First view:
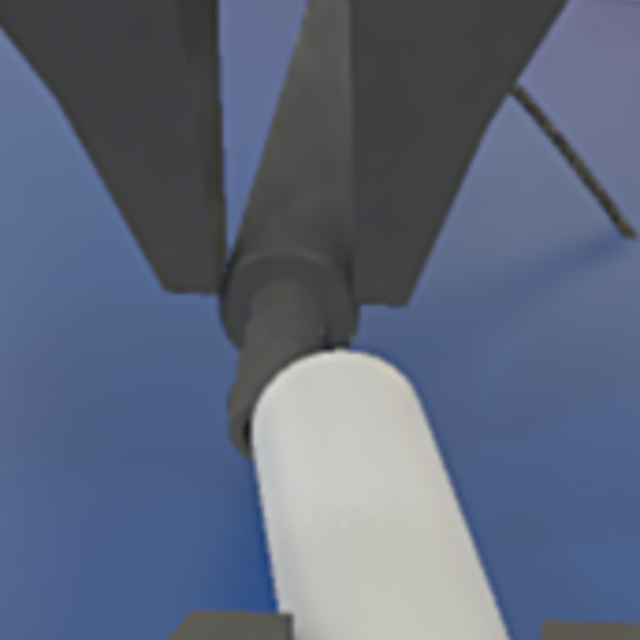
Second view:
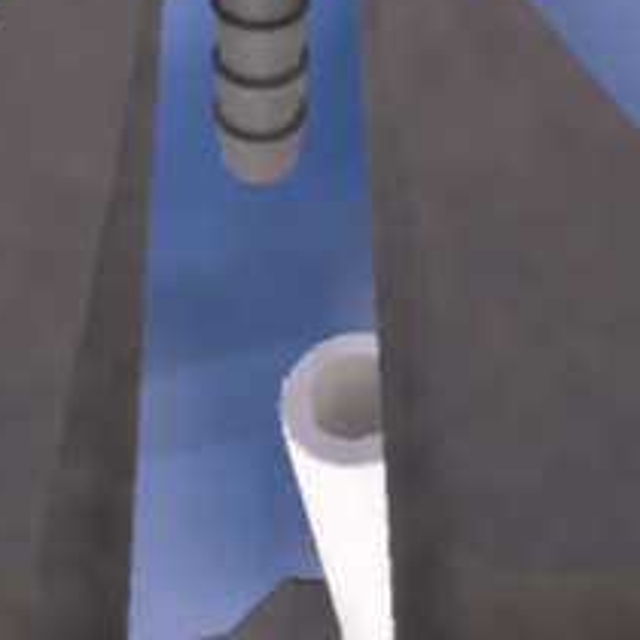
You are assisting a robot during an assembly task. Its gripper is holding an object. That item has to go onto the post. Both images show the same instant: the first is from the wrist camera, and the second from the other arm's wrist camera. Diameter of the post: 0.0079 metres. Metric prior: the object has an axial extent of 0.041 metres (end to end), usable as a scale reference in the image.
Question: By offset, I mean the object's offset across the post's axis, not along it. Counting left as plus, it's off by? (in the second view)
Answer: -9 mm

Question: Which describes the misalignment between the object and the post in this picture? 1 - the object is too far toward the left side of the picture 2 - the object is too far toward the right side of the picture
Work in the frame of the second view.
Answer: 2

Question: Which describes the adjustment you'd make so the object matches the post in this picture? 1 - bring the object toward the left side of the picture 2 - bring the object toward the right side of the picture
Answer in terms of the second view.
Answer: 1

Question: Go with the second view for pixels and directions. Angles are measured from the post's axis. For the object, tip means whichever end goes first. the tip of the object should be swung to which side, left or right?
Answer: right

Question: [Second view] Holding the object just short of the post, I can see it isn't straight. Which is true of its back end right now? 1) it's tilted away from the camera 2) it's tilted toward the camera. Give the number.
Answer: 2

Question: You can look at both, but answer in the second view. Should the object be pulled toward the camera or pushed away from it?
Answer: pushed

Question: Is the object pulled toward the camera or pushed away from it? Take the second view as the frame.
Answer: pulled

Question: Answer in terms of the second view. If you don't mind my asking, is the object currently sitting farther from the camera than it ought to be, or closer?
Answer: closer
